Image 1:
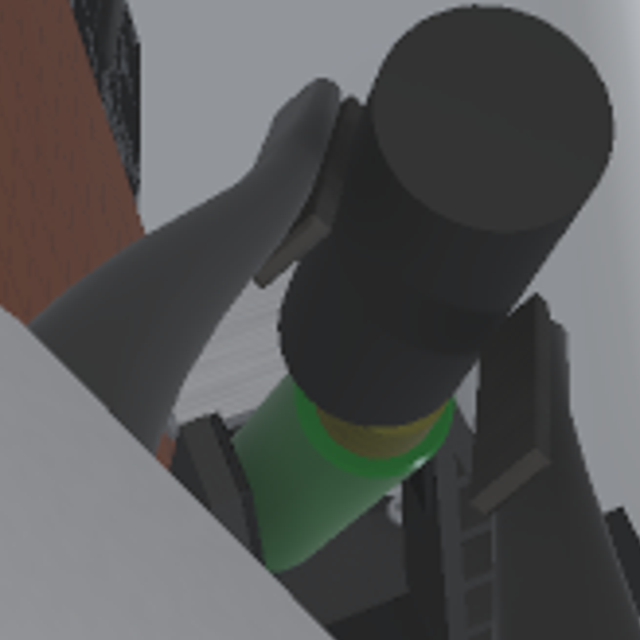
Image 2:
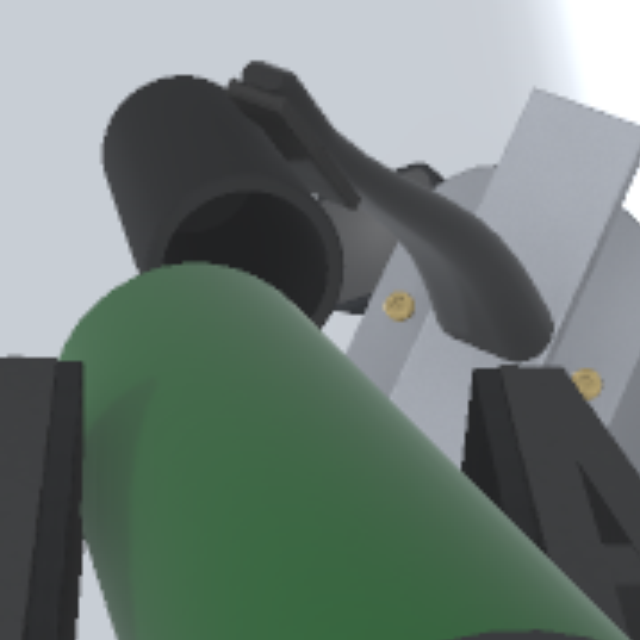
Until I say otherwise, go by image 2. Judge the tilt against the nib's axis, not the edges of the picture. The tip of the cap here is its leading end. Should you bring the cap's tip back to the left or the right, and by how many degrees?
The right, 2°
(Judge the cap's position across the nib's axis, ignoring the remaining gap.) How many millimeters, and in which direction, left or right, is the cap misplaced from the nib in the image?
12.5 mm, right
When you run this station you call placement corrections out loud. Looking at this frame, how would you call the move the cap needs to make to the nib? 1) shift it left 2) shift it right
1
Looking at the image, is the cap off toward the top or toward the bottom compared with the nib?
It's off toward the bottom of the image.
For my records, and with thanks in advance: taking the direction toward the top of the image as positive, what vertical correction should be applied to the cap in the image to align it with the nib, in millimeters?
+1.4 mm
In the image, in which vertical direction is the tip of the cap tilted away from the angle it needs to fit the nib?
Down
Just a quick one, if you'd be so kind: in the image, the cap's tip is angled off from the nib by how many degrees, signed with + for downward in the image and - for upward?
+5°
